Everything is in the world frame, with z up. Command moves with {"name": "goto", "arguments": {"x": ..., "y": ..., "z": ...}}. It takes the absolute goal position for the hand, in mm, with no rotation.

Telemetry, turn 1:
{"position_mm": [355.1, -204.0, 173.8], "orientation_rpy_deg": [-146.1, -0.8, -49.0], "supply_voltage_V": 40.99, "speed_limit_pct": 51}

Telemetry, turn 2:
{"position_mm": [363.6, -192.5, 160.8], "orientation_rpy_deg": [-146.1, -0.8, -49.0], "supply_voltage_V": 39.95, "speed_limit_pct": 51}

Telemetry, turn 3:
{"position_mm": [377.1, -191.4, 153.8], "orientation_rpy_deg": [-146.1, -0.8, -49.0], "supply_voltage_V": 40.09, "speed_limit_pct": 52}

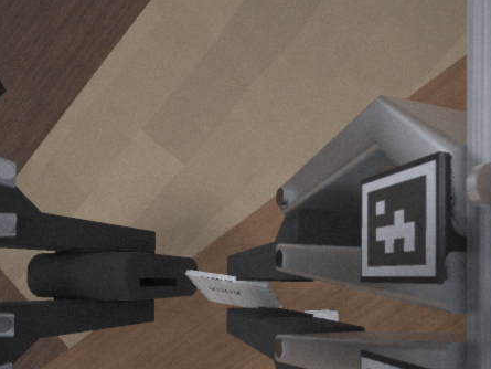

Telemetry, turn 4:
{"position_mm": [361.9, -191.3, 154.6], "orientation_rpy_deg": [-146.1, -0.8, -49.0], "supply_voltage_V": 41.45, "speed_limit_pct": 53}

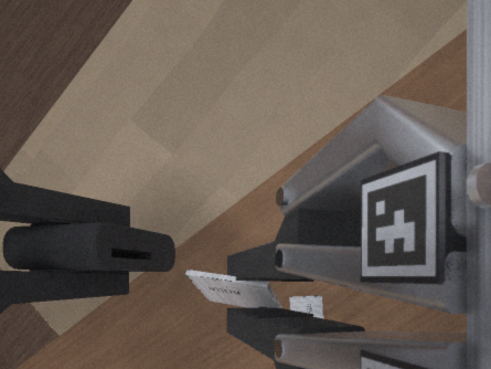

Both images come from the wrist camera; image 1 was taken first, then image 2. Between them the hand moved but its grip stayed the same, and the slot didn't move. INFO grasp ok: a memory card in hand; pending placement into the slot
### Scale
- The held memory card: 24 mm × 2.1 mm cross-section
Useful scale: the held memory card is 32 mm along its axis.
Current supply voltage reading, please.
41.45 V
